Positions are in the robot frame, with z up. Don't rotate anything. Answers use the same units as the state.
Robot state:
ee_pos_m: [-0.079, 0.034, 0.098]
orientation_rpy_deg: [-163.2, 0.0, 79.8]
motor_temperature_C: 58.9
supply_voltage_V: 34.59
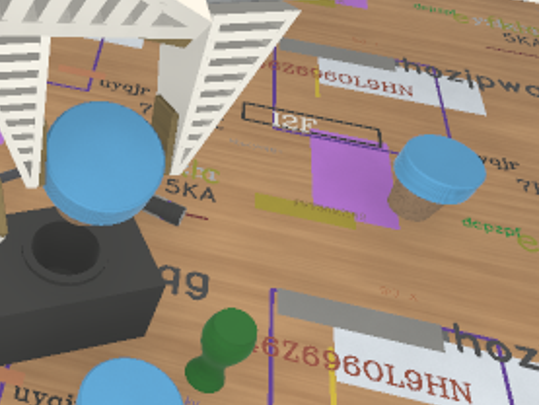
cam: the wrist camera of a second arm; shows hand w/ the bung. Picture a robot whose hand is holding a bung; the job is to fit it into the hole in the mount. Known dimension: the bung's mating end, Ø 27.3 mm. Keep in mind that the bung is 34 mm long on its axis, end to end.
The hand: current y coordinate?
0.034 m

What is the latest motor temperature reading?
58.9 C

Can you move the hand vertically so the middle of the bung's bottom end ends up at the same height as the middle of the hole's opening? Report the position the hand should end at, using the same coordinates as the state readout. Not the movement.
[-0.079, 0.034, 0.064]

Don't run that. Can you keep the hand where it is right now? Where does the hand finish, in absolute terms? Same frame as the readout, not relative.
[-0.079, 0.034, 0.098]
